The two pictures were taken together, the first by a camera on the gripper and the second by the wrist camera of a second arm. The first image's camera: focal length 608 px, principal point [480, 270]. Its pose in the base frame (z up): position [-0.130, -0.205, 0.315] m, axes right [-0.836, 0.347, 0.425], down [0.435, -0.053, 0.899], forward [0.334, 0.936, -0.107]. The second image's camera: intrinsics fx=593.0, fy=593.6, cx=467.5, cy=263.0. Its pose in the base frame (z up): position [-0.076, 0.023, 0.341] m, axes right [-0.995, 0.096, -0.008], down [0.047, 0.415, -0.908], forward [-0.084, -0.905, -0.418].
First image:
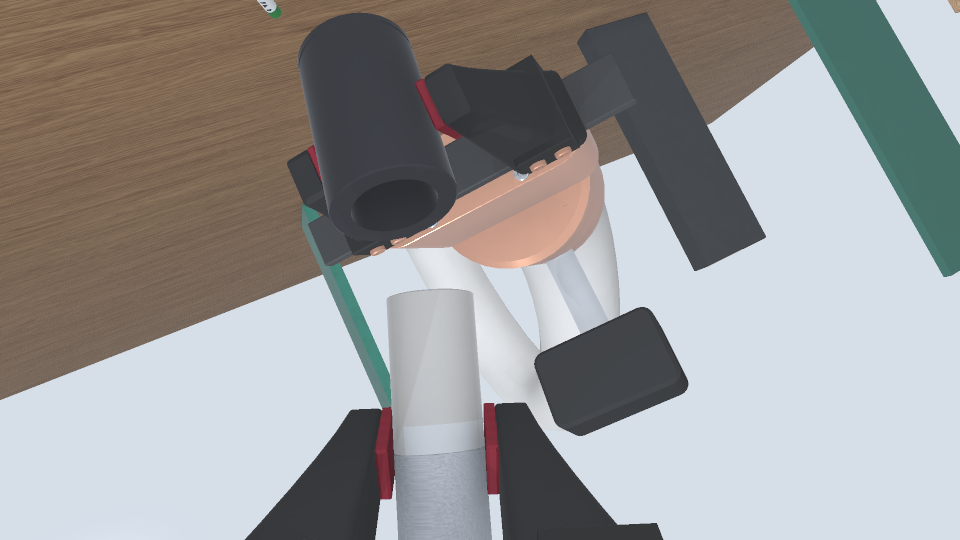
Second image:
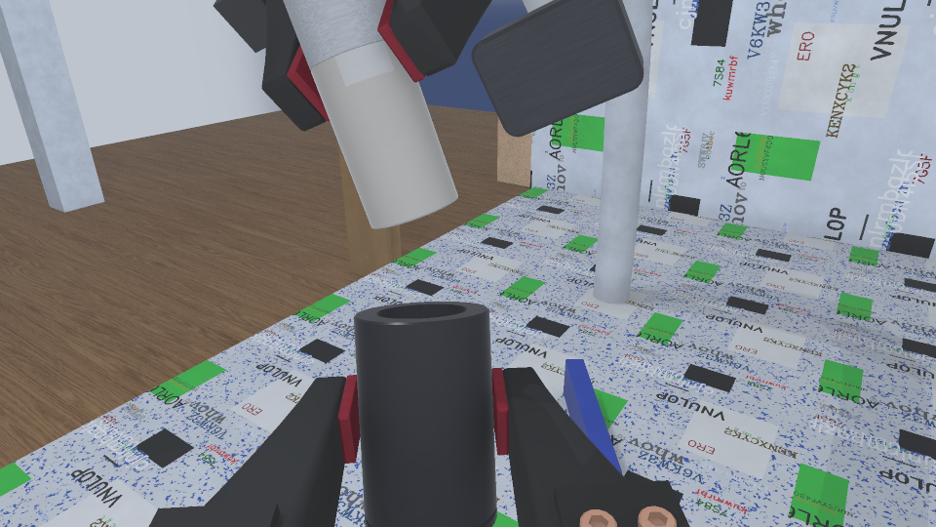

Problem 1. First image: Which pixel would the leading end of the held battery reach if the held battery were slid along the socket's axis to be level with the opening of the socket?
[408, 215]
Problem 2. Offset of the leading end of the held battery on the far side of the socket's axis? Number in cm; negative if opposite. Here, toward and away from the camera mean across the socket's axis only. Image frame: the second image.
-0.53
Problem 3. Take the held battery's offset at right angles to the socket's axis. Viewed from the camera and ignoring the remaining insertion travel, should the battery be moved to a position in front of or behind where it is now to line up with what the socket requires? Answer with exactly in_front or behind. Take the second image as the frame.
behind
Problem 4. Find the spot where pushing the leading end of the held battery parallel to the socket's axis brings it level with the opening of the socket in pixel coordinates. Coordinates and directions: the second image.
[420, 315]
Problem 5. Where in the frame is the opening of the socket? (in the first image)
[395, 206]
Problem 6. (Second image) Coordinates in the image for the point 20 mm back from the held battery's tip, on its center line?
[379, 115]
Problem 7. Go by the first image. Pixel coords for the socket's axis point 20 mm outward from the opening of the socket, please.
[416, 286]
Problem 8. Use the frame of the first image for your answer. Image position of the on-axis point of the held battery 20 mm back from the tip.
[436, 391]
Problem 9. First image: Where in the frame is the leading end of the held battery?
[430, 295]
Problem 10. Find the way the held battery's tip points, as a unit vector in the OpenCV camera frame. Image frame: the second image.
[0.32, 0.92, 0.23]
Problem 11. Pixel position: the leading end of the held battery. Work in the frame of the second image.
[415, 213]
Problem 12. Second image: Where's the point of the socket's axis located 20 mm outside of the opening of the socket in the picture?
[417, 215]
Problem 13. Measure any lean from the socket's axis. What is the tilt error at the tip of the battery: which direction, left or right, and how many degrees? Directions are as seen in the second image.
Right, 17°
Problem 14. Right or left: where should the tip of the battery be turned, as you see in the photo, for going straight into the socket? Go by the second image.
left
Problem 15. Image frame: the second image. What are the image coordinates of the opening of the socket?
[422, 310]
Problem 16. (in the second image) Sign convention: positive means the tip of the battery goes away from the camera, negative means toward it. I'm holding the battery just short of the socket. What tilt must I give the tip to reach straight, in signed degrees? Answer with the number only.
-8
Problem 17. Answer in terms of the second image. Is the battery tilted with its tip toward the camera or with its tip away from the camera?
It's tilted 8° with its tip away from the camera.
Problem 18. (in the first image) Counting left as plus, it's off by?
-2.2 mm
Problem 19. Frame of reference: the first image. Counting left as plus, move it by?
2.2 mm
